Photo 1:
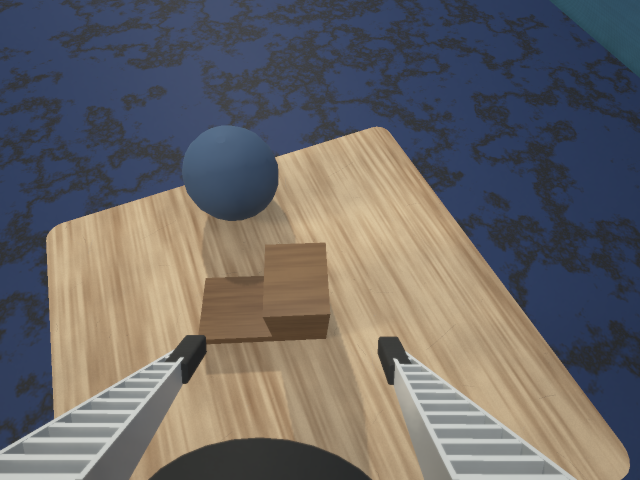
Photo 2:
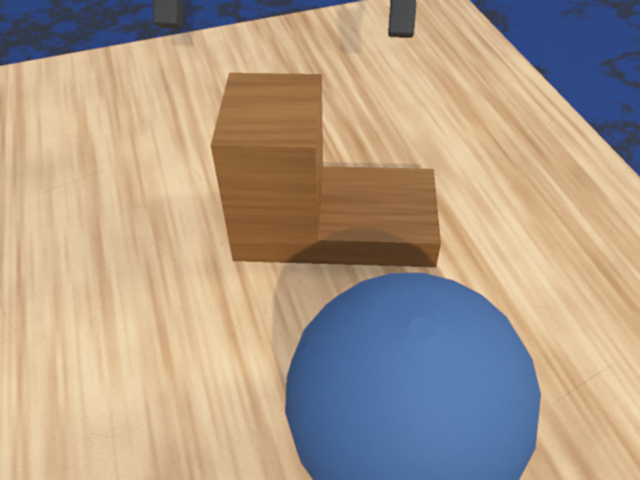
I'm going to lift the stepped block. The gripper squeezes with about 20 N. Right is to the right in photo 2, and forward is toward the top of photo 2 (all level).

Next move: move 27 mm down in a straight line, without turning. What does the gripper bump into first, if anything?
Nothing
